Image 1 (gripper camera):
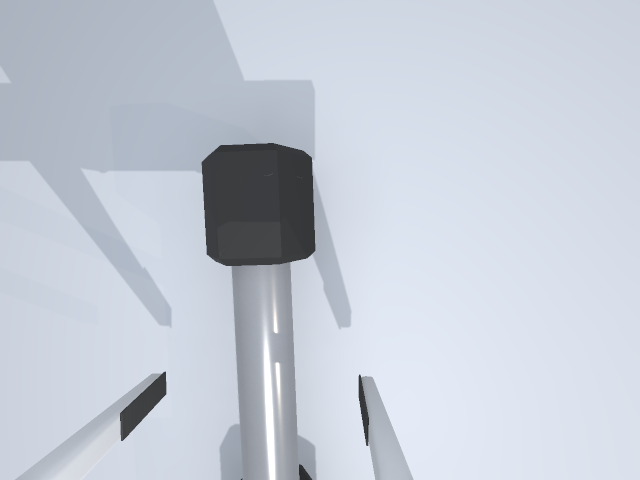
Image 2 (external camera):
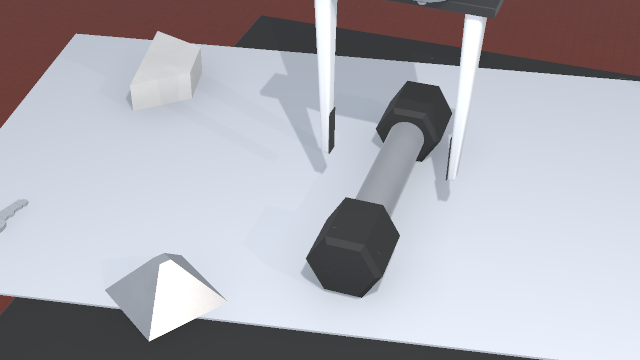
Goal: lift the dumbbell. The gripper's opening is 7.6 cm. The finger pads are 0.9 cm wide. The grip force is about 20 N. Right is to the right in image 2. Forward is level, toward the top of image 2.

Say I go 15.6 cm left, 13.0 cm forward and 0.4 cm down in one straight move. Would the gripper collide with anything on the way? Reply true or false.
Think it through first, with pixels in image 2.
Path of the gripper's tip: (388, 163) to (168, 65)
Height above the table: 3.0 cm to 2.5 cm
After 3.3 cm, a finger hits the dumbbell at (402, 161).
Answer: true
